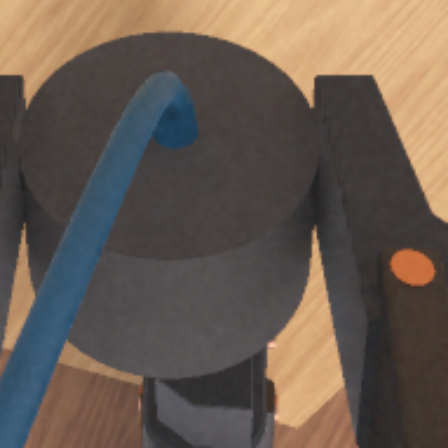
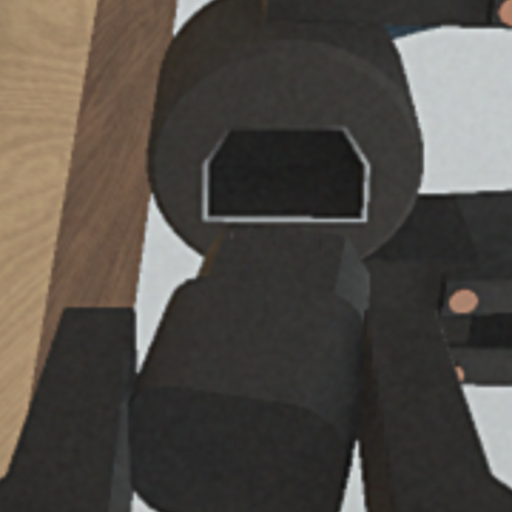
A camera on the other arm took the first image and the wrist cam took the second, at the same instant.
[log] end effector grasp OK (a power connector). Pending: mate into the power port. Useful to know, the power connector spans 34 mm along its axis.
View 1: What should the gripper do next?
Tilt the power connector's rear end 11 degrees closer to the camera, pivoting on its tip. Shift the power connector 4.8 mm left. Then slide it straight in.
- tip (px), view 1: [205, 325]
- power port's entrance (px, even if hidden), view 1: [174, 248]
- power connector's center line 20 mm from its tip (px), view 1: [205, 382]
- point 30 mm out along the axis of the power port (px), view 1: [174, 381]
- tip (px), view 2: [286, 272]
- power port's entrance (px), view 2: [286, 174]
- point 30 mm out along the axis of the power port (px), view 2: [293, 307]
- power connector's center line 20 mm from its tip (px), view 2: [258, 374]
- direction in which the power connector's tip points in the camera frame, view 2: [0.19, -0.36, 0.91]
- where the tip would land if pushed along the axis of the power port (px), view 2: [283, 202]
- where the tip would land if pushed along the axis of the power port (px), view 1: [207, 248]
